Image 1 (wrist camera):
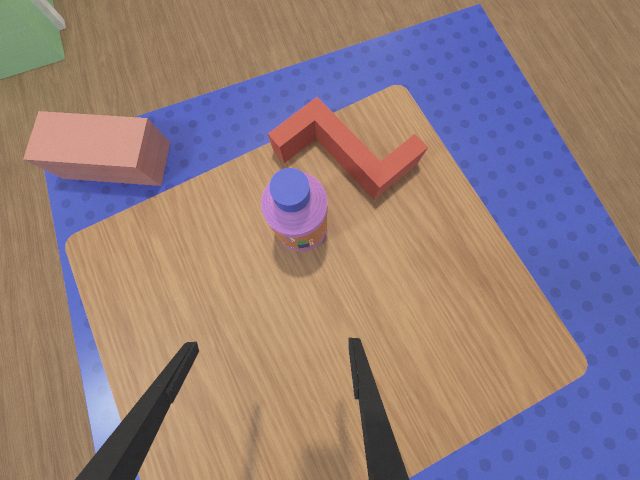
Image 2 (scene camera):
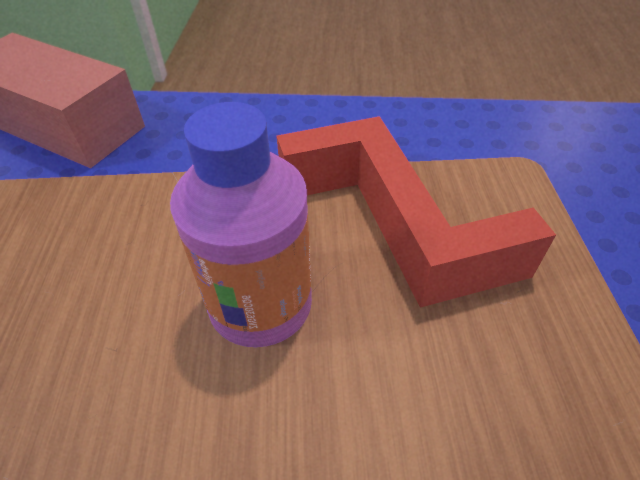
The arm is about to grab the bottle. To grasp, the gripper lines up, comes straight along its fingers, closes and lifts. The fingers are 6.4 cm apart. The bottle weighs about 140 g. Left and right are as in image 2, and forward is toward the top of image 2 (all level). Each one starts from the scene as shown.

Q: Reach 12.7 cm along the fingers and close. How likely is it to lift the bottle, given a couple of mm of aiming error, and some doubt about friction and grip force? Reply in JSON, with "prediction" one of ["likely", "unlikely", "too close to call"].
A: {"prediction": "unlikely"}

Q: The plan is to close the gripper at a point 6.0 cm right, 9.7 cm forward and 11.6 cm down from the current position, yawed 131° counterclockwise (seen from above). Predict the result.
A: It slips out as the fingers close.

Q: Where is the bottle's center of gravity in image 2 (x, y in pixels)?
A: [248, 243]

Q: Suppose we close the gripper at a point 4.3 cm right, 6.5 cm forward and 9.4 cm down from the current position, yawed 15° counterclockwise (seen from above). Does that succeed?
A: No.

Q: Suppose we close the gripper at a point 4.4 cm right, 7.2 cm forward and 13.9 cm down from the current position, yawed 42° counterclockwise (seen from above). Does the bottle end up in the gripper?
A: No

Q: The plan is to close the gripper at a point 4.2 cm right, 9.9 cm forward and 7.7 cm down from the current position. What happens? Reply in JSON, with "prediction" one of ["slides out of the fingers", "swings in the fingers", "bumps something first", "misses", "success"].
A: {"prediction": "success"}

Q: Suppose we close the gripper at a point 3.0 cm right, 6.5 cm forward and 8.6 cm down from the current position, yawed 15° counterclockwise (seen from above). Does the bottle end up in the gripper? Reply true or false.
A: false

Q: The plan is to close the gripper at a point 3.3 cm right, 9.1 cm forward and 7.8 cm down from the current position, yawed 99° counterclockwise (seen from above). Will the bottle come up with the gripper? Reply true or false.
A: true

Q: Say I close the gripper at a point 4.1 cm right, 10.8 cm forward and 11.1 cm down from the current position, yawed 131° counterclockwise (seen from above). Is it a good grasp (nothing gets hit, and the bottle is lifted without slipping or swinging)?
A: No

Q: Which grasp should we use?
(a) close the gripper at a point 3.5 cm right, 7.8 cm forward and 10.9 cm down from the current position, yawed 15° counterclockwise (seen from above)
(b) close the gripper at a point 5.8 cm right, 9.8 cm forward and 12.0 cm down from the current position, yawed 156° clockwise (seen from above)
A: (a)

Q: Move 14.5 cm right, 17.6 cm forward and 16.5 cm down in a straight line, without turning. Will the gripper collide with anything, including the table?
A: Yes.

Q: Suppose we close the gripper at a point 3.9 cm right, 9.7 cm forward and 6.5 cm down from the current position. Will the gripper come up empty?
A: No.

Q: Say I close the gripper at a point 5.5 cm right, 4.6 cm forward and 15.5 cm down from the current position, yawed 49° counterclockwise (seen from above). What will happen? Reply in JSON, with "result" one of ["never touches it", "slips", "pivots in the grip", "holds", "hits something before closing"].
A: {"result": "never touches it"}
